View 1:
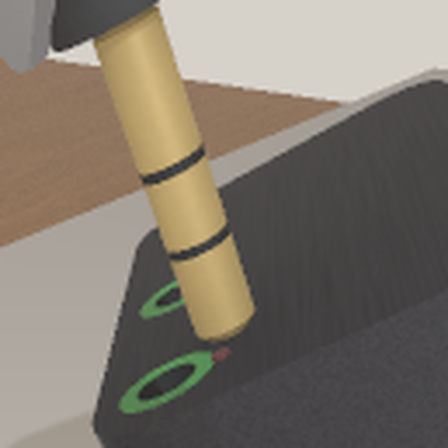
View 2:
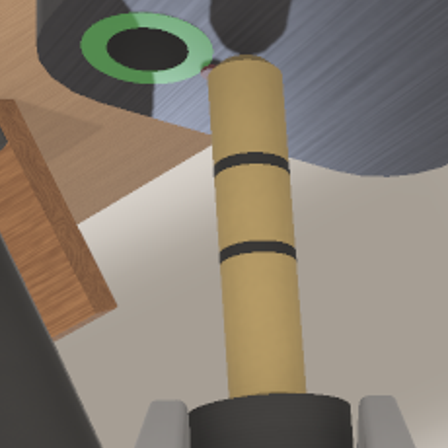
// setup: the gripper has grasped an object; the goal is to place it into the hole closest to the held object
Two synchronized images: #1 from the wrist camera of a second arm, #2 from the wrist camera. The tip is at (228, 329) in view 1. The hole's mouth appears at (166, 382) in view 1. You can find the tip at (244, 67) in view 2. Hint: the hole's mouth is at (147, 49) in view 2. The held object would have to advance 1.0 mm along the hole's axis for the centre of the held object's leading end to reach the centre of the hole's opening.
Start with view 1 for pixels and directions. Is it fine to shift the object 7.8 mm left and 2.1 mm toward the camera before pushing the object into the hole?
Not yet. Tilt the object's rear end 4° left and 2° away from the camera, pivoting on its tip. Then make that move, and push it straight in.
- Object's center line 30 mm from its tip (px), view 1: (121, 12)
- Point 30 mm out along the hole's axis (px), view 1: (31, 88)
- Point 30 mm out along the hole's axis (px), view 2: (149, 393)
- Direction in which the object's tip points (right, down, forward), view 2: [-0.08, -0.99, 0.15]
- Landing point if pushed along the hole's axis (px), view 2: (244, 56)
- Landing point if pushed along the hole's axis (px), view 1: (231, 339)
